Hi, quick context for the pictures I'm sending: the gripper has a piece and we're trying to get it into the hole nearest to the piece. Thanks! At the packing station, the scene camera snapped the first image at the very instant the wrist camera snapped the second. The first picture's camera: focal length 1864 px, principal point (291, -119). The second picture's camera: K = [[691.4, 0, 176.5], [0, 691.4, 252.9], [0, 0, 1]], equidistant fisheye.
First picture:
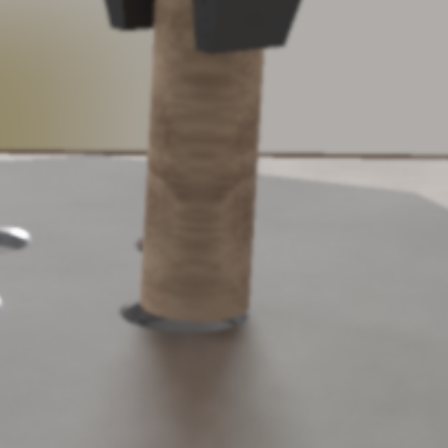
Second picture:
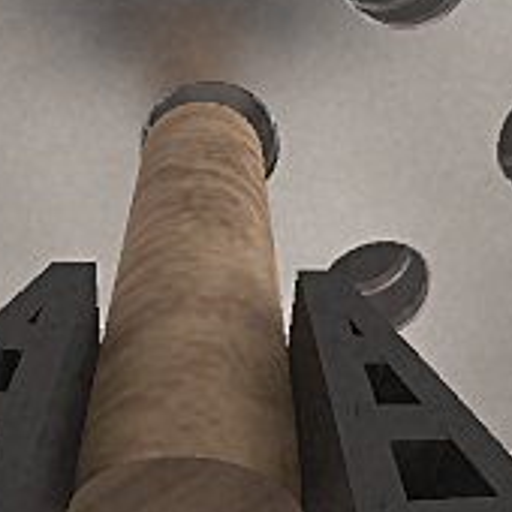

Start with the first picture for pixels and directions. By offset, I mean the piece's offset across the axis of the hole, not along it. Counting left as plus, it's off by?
-1.8 mm

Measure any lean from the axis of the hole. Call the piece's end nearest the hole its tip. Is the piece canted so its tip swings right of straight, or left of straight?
Left

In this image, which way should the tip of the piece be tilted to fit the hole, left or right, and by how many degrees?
Right, 2 degrees
